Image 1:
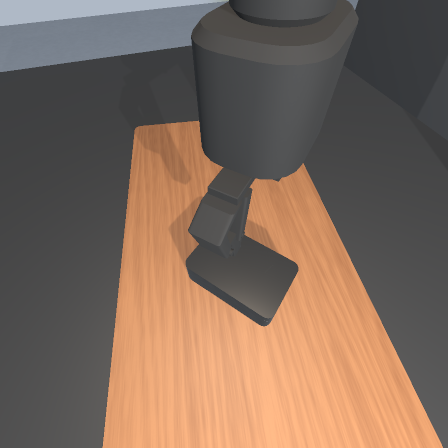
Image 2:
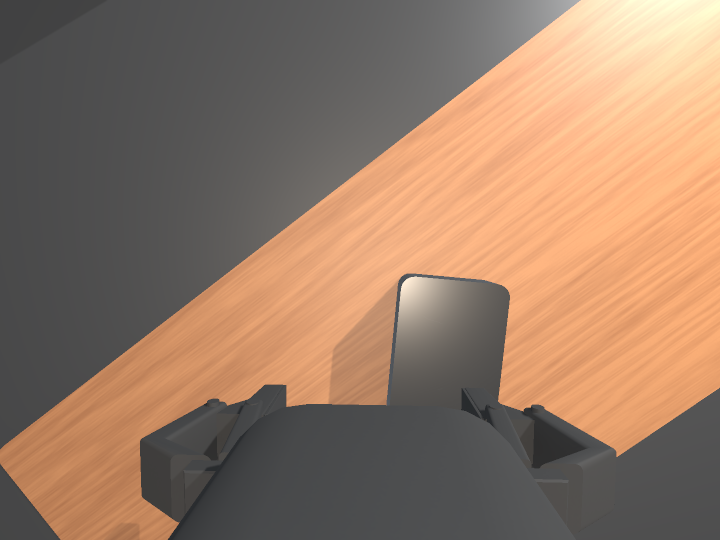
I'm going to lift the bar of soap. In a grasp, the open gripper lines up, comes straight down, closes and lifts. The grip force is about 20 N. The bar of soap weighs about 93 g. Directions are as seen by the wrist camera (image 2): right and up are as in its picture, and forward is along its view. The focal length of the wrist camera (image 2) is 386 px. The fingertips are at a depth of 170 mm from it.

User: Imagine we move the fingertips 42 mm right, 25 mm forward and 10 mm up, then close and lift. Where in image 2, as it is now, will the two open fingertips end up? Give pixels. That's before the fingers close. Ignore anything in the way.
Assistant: (378, 365) and (532, 367)

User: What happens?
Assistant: The fingers miss it, and close on air.

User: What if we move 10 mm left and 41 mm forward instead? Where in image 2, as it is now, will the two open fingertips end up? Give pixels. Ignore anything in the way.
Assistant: (282, 376) and (422, 379)

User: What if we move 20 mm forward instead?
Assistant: (294, 388) and (450, 391)

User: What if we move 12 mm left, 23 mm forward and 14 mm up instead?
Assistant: (271, 358) and (424, 360)

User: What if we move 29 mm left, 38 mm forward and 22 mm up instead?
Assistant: (245, 337) and (387, 339)

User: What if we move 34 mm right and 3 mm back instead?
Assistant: (363, 404) and (542, 408)

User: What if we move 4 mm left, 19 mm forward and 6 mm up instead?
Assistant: (286, 376) and (443, 379)

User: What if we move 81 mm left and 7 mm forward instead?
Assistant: (115, 397) and (280, 400)

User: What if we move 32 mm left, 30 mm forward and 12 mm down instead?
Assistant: (237, 405) and (384, 407)
